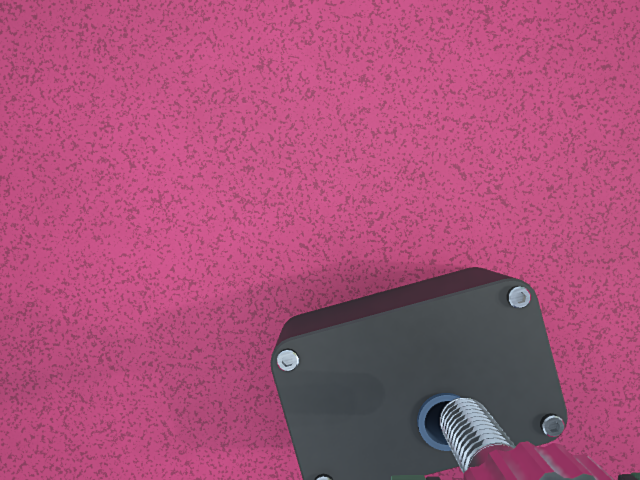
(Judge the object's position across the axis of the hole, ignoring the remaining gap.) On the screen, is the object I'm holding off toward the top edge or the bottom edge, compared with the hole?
top
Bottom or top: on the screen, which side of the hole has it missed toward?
top
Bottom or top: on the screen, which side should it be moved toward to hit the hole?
bottom
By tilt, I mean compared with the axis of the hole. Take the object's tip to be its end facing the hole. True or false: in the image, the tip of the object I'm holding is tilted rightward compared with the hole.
True
